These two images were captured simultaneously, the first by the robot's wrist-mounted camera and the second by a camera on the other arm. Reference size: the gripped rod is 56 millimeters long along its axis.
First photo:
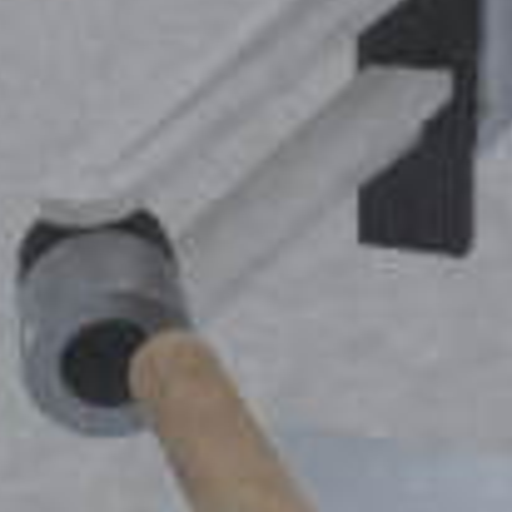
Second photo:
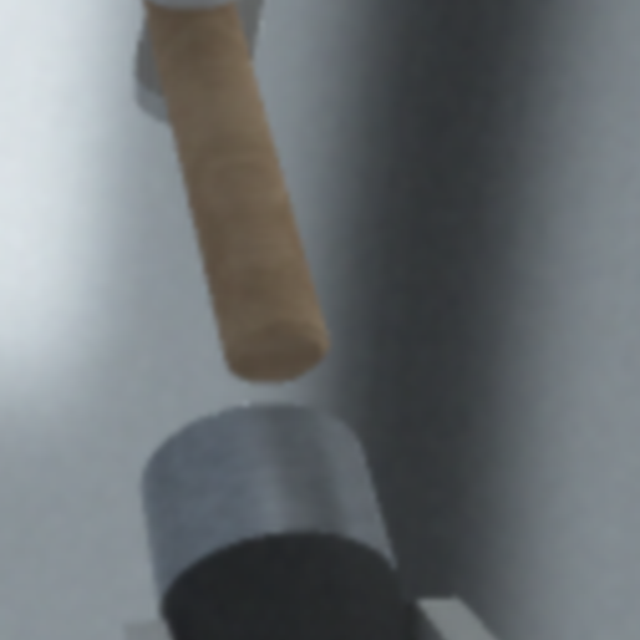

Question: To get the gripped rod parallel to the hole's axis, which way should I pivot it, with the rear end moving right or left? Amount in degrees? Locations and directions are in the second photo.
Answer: Right, 1 degree
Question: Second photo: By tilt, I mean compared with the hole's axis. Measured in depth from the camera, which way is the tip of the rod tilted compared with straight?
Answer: Away from the camera
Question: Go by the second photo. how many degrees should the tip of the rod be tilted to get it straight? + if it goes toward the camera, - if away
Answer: +10°
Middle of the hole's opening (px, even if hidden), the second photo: x=250, y=475
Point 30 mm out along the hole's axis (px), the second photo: x=200, y=239
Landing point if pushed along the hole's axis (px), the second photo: x=295, y=428
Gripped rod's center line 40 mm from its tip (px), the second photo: x=195, y=30
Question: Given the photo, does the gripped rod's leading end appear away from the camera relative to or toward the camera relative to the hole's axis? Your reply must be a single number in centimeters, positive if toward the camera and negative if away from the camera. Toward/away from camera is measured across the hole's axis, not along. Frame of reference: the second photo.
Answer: 0.48
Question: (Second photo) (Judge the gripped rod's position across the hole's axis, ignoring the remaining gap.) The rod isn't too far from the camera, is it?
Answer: No, it isn't.
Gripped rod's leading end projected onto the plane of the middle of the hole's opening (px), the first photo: x=161, y=330
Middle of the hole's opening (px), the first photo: x=110, y=364
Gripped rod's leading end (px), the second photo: x=278, y=360
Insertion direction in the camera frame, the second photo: [0.02, 0.72, -0.69]
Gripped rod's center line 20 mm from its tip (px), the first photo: x=232, y=478
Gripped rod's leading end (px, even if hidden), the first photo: x=169, y=366
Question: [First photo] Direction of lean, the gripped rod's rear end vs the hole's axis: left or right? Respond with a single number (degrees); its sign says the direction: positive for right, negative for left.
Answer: 9
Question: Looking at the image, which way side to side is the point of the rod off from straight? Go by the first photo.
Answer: Left
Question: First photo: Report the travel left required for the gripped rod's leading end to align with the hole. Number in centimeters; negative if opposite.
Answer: 0.58
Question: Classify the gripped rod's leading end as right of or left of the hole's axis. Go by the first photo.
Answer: Right
